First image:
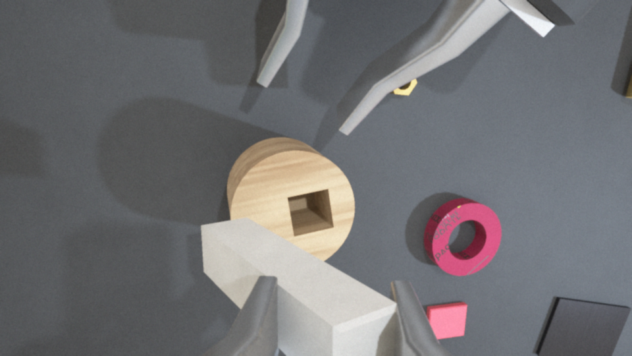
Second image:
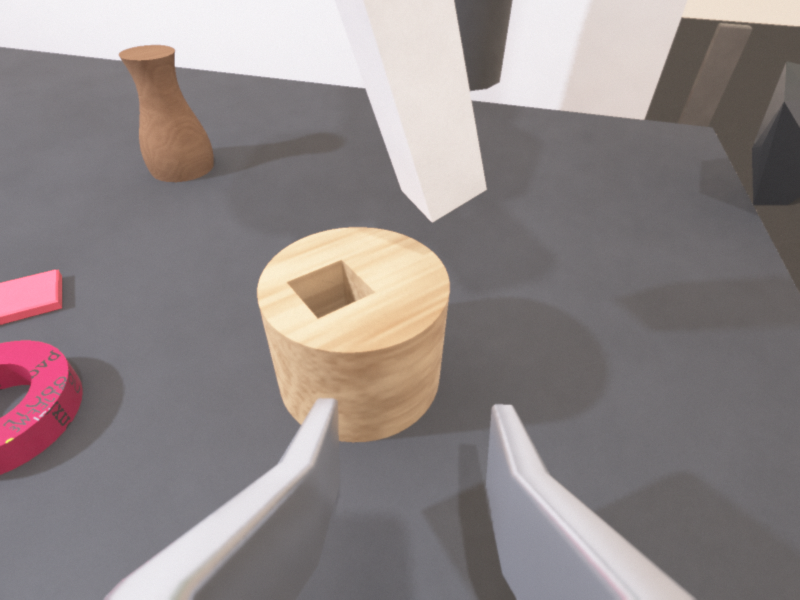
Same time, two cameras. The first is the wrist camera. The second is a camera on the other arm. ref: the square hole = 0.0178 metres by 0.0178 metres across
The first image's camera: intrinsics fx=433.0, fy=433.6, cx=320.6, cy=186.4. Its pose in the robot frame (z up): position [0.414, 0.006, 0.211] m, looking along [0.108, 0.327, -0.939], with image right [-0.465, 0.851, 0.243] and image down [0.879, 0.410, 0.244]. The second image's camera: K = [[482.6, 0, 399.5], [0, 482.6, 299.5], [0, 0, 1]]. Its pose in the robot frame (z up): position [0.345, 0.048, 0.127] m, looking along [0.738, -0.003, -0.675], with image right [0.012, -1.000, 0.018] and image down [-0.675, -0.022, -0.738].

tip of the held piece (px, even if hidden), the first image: (224, 243)
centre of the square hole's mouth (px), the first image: (311, 212)
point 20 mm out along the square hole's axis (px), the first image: (322, 228)
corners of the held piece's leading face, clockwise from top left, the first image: (203, 227), (242, 220), (244, 258), (205, 267)
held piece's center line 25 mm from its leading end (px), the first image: (253, 265)
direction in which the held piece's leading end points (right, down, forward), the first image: [-0.56, -0.18, 0.81]
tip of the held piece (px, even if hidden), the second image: (443, 193)
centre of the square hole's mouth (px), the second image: (330, 287)
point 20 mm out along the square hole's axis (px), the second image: (324, 226)
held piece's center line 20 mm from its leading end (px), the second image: (427, 133)
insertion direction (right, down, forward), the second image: [-0.02, 0.74, 0.67]
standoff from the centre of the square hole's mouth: 0.0182 m
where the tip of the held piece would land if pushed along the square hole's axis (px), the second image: (438, 245)
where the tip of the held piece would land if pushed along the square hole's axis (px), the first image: (223, 226)
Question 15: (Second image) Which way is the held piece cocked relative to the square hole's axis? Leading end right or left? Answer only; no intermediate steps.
right
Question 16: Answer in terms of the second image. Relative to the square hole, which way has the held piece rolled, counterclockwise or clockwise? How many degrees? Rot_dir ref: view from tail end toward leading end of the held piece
9 deg clockwise
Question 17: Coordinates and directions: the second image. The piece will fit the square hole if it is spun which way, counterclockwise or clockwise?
counterclockwise
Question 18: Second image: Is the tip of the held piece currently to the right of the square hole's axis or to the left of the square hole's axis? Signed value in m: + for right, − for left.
0.0314
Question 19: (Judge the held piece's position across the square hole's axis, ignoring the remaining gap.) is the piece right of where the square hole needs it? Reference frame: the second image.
yes
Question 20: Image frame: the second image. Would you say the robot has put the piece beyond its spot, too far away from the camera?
Yes
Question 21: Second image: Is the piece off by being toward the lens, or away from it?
Away from the lens, 19.4 mm.
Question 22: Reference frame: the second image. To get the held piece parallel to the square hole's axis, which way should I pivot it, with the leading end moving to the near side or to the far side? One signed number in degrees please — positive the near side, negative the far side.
11
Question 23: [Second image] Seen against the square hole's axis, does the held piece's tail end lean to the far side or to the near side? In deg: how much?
11 deg to the near side
